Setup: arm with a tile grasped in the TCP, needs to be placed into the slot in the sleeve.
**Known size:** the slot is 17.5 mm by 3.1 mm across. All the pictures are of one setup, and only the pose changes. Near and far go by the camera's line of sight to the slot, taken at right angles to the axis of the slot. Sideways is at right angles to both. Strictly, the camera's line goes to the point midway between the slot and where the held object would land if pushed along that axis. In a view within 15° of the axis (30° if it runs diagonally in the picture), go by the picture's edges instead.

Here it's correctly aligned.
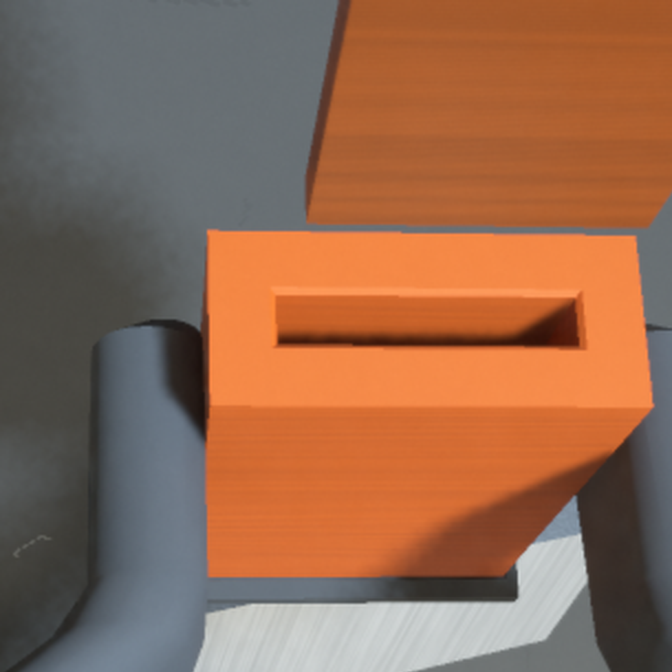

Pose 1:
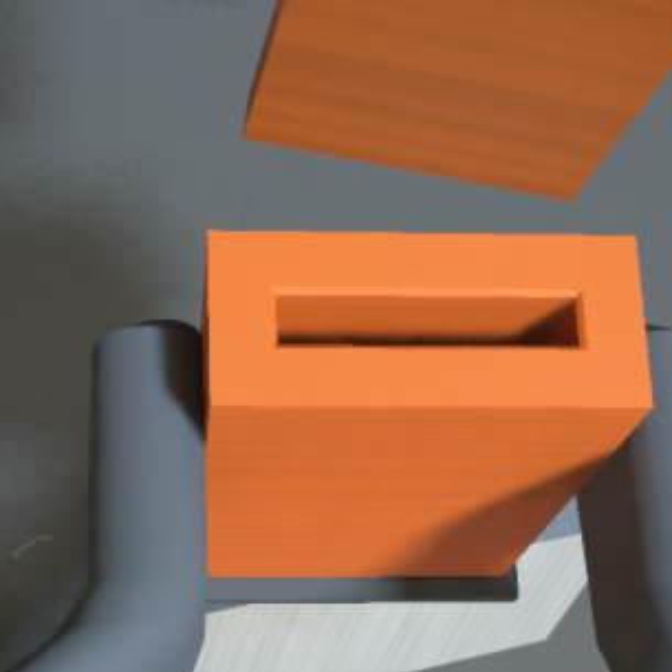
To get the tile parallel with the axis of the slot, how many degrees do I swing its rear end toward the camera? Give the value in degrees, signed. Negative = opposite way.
2
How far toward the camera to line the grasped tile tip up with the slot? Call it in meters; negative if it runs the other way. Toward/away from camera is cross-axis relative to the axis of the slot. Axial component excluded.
0.0020
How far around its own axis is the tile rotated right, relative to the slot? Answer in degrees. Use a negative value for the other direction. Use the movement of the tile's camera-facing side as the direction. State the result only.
-8
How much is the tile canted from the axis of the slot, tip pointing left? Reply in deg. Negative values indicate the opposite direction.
6
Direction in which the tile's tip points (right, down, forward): [-0.17, 0.28, 0.94]

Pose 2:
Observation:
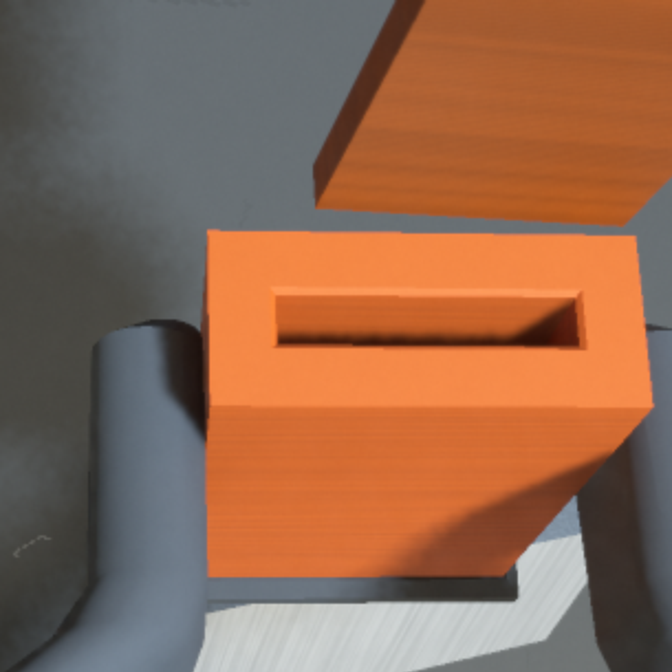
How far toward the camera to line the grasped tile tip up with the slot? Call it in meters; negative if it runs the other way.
0.0026
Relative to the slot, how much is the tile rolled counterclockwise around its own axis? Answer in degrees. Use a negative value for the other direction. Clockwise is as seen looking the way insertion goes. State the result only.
2
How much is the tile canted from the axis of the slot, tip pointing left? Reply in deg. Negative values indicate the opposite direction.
8
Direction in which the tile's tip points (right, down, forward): [-0.21, 0.26, 0.94]

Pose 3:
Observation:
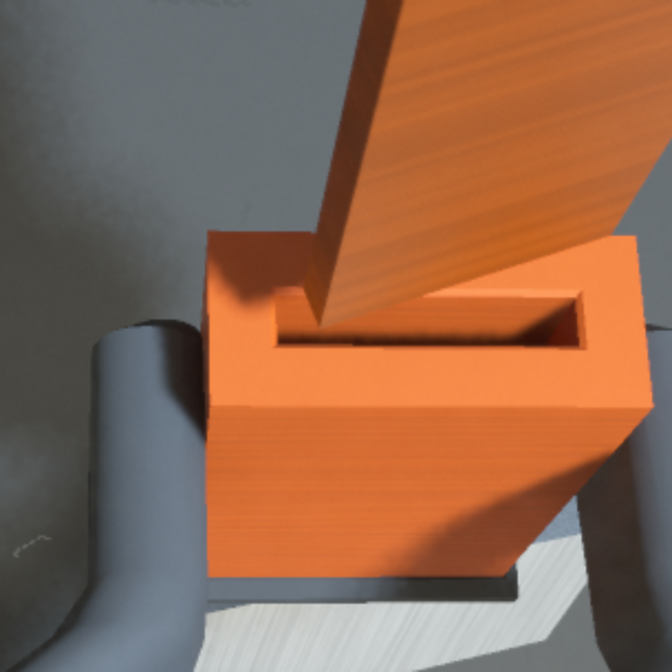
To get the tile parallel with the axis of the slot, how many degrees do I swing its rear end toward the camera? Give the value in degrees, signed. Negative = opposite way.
0
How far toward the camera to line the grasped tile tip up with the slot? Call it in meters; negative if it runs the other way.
0.0002
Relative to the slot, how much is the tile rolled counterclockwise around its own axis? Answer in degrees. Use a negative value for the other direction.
19
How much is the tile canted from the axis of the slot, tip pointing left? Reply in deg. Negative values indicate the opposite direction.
0
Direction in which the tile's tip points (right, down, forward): [-0.07, 0.28, 0.96]

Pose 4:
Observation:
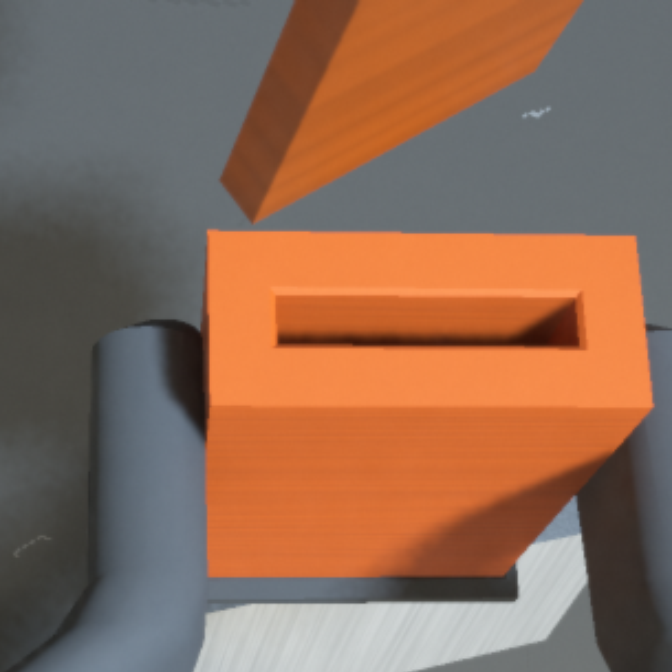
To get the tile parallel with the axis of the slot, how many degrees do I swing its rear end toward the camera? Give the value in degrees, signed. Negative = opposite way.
7
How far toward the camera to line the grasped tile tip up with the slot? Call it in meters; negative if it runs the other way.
-0.0020
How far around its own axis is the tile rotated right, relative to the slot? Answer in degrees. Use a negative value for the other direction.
35
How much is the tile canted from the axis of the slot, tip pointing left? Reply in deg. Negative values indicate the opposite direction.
9
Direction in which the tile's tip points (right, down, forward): [-0.25, 0.33, 0.91]

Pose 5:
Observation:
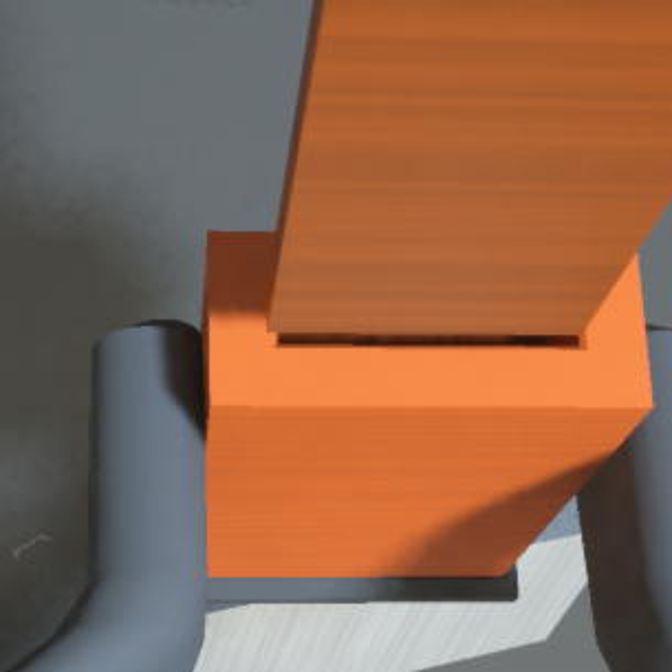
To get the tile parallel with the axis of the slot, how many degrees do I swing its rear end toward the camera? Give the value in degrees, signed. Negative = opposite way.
0
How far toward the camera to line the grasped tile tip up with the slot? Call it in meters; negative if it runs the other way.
-0.0028
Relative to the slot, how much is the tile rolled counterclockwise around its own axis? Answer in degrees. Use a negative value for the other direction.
0
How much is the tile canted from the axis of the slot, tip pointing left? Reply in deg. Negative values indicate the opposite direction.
0
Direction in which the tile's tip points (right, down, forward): [-0.07, 0.29, 0.96]
